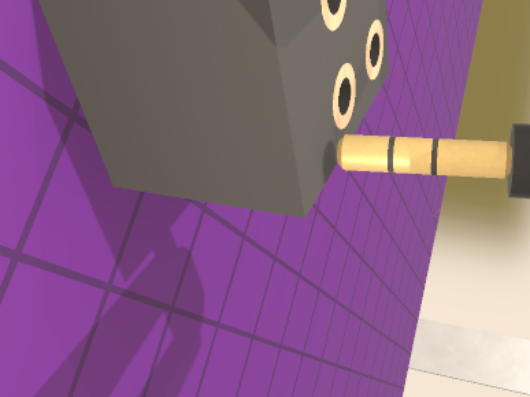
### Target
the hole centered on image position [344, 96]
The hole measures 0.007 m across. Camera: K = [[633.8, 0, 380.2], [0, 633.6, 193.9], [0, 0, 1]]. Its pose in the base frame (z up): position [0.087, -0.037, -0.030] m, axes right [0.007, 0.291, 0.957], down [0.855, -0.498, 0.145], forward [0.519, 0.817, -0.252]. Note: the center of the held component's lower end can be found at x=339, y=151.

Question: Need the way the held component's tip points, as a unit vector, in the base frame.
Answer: [0.01, -0.15, -0.99]

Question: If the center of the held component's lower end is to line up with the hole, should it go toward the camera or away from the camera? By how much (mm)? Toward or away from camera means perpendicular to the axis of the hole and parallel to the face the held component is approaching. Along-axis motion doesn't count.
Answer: Away, 5.3 mm

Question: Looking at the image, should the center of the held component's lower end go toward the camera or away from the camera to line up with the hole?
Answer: Away

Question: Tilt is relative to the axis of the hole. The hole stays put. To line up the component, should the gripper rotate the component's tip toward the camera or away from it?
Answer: Rotate the tip 8° away from the camera.

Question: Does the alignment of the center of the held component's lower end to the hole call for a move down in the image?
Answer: No

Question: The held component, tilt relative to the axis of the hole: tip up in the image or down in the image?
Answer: Down

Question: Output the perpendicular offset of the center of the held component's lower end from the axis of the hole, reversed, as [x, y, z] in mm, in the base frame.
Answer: [-6.7, 9.3, 0.0]

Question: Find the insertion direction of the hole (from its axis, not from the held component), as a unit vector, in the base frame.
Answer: [0.00, 0.00, -1.00]
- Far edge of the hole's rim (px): x=350, y=97
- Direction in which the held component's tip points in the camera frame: [-0.99, -0.06, 0.13]
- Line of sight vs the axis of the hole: 71 deg
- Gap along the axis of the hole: 2.1 mm
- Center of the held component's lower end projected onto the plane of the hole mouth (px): x=328, y=150
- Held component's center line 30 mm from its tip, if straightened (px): x=509, y=175
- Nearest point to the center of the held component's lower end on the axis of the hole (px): x=355, y=97
